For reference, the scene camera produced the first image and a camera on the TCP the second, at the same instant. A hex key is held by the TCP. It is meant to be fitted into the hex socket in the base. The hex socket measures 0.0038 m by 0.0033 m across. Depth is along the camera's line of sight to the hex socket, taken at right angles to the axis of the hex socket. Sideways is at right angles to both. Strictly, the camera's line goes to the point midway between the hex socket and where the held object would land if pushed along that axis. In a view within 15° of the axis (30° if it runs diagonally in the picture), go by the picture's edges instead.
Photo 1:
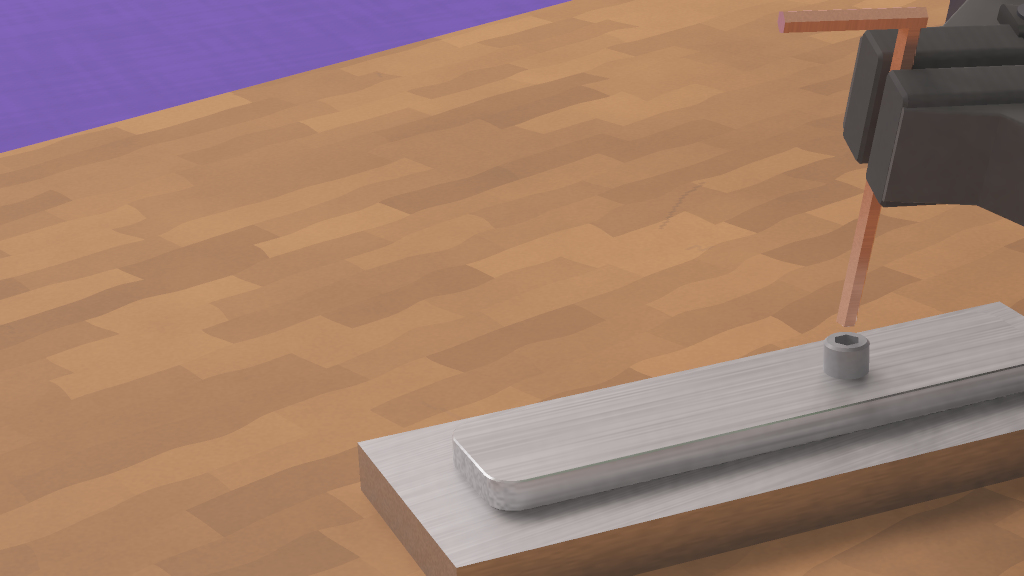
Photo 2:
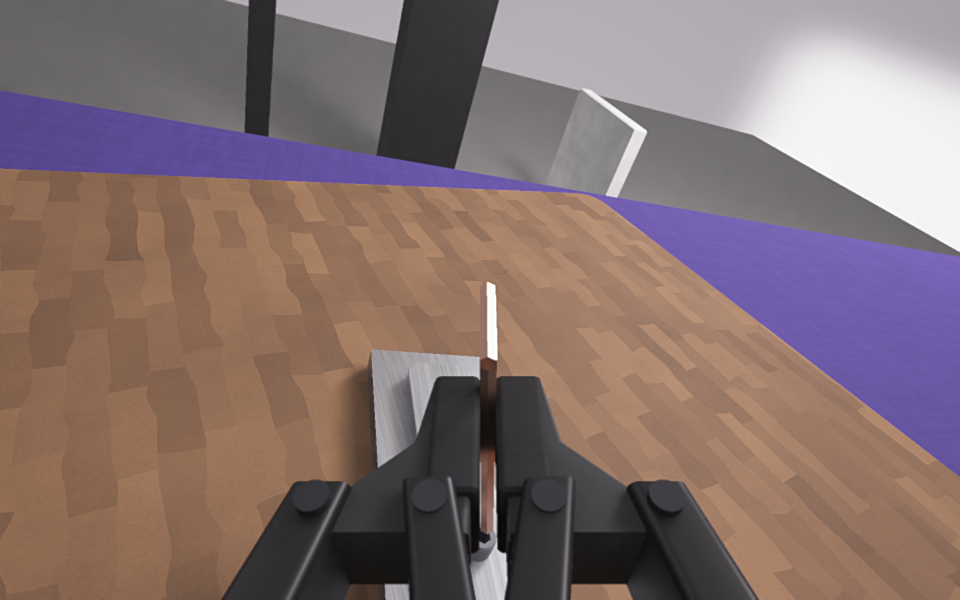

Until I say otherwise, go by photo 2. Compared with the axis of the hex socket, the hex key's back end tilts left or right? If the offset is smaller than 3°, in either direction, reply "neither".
Left
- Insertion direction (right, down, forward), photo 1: [0.04, 0.92, 0.39]
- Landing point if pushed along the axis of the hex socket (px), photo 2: [483, 535]
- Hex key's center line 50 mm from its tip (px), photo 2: [488, 354]
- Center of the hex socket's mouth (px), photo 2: [482, 535]
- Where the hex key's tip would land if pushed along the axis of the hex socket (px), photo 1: [845, 339]
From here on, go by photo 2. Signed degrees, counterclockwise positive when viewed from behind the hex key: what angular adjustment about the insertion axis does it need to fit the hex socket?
+12
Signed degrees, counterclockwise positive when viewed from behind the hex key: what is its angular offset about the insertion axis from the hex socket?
-12
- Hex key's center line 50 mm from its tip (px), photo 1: [913, 15]
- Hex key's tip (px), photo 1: [846, 321]
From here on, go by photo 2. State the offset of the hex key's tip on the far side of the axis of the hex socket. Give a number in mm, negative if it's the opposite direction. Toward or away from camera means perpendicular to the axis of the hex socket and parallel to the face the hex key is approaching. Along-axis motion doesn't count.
0
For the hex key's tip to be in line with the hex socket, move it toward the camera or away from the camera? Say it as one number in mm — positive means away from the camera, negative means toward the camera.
0
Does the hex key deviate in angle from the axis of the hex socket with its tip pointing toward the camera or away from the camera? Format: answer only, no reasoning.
Away
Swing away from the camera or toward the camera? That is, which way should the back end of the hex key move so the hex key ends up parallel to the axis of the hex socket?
Away
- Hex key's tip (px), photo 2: [486, 527]
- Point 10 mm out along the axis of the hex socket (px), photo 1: [848, 274]
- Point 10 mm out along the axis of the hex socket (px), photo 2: [496, 508]
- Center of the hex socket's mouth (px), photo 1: [846, 339]
